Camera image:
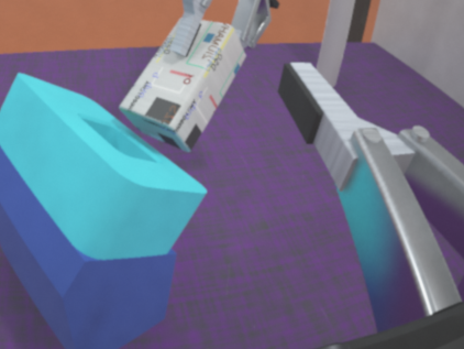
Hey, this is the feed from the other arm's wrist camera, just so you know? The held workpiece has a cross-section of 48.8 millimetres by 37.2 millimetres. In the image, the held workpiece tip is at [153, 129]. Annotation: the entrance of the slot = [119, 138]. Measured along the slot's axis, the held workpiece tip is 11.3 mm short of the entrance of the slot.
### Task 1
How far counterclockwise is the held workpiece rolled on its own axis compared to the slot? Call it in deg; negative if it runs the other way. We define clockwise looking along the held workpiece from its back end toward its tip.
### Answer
-1

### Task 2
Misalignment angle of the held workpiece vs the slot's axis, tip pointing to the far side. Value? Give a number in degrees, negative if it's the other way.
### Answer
-23

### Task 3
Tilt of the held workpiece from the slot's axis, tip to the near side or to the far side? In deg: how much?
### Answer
near side, 23°

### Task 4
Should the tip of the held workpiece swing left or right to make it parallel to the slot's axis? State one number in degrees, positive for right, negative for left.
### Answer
5

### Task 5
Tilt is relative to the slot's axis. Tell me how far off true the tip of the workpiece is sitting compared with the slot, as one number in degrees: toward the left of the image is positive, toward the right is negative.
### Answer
5°

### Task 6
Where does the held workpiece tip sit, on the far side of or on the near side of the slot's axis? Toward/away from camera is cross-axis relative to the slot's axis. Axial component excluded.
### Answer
far side

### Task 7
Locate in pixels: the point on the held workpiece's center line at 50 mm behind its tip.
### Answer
[191, 71]

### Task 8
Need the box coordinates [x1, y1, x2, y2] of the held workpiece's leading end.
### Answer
[116, 106, 191, 153]

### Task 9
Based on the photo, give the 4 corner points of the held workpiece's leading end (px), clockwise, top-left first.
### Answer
[116, 106], [170, 126], [191, 153], [140, 132]

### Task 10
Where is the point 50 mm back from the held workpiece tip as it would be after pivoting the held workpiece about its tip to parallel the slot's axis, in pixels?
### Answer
[190, 63]

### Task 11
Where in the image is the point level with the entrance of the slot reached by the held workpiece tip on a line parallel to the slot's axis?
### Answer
[145, 144]

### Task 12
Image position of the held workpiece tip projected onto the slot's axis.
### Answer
[128, 122]
